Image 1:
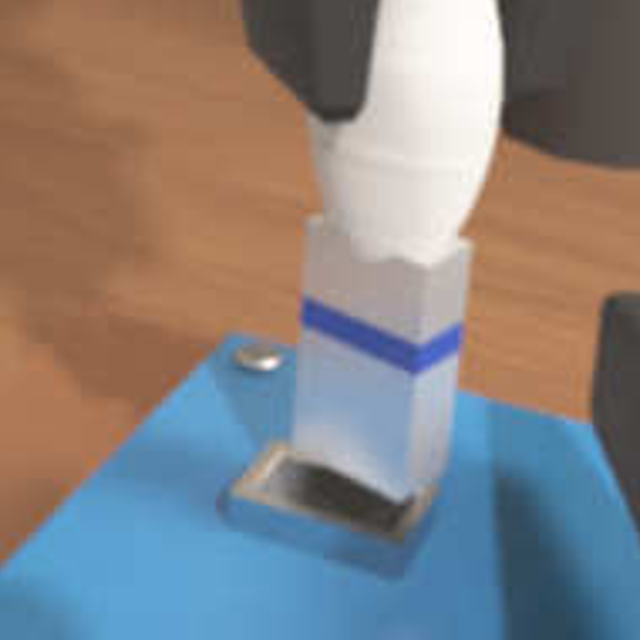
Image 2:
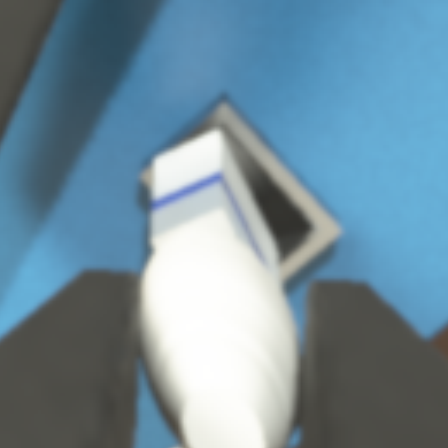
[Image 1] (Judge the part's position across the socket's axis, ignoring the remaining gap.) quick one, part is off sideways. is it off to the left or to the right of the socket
to the right
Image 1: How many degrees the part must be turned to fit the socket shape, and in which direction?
17° counterclockwise
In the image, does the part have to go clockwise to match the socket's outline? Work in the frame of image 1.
No.
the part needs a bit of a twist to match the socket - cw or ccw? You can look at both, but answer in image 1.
ccw
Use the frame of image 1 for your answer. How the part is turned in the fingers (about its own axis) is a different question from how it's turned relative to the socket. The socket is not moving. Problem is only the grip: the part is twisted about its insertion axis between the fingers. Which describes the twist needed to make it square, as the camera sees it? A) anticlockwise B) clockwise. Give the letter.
B
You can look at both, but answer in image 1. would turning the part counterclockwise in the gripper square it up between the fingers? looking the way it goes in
no
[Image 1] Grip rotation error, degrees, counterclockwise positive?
+27°
